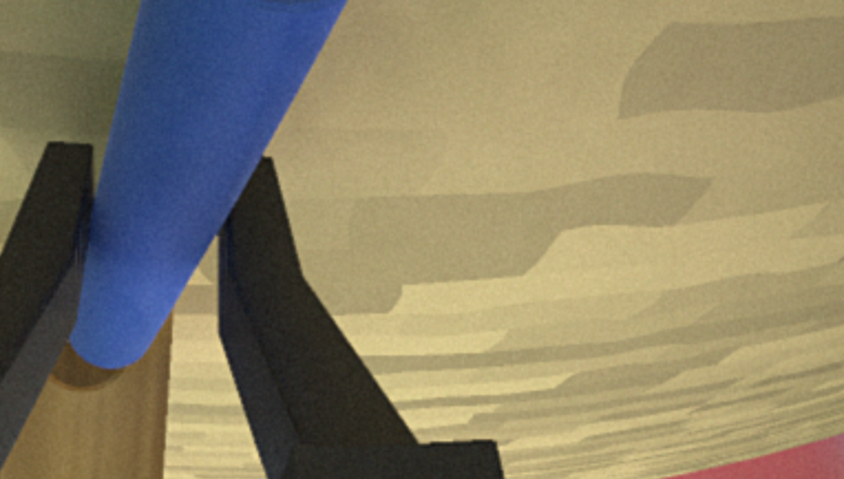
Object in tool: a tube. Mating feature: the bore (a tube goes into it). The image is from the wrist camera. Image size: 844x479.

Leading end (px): (110, 326)
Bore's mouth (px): (82, 345)
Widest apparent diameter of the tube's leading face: 87 px
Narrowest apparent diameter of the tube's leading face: 81 px
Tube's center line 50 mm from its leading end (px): (165, 188)
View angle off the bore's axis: 16°
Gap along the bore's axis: 9.5 mm
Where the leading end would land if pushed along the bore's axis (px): (111, 342)
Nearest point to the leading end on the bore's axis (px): (78, 329)

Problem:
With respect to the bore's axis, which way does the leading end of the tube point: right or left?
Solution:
Left

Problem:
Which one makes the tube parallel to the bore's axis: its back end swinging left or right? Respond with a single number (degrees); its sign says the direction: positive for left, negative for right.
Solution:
8

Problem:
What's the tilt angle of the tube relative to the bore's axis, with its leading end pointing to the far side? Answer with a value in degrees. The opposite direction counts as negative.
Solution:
1

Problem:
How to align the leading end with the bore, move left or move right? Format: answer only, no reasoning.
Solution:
Left

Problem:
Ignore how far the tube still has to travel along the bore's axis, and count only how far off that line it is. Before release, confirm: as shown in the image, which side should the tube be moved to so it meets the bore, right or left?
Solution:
Left
